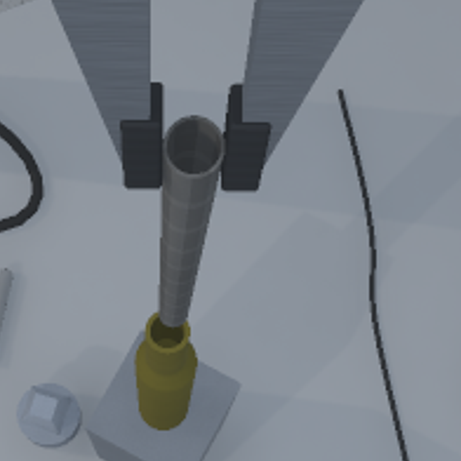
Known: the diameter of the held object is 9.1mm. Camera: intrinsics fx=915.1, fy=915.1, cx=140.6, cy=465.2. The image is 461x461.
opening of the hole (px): (167, 331)
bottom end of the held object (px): (173, 312)
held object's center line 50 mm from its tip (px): (177, 280)
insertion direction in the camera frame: [0.01, 0.12, 0.99]
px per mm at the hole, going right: 3.2
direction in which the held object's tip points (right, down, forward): [0.02, 0.00, 1.00]

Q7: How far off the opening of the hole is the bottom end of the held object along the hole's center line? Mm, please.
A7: Unclear at this size: about 0 to 14 mm. A closer look would help.
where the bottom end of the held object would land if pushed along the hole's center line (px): (173, 318)
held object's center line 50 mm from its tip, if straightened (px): (177, 256)

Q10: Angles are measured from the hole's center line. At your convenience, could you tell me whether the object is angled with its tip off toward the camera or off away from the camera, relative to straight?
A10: Away

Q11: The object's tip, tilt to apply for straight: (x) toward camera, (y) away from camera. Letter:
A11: x

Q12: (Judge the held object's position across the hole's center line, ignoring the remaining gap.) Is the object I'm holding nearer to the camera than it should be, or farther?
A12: It's farther than it should be.
